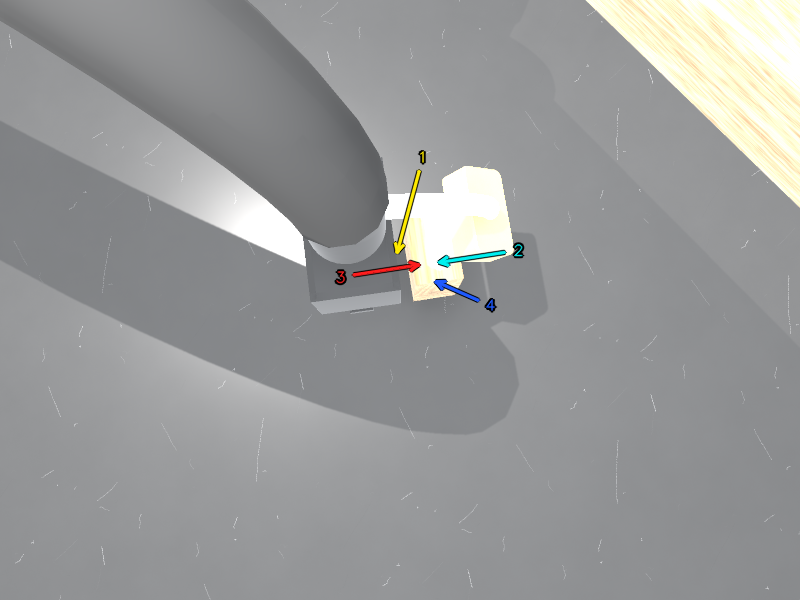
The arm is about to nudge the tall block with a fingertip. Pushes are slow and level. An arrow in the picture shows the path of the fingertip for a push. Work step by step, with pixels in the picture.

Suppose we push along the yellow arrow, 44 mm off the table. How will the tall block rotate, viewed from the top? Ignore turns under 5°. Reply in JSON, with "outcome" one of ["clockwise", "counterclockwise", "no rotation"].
Center of mass: [430, 256]
Path: [419, 171] to [397, 252]
Looking along the push, its line passes 26 mm right of the center of mass.
Pushing on the right turns it counterclockwise.
Answer: {"outcome": "counterclockwise"}
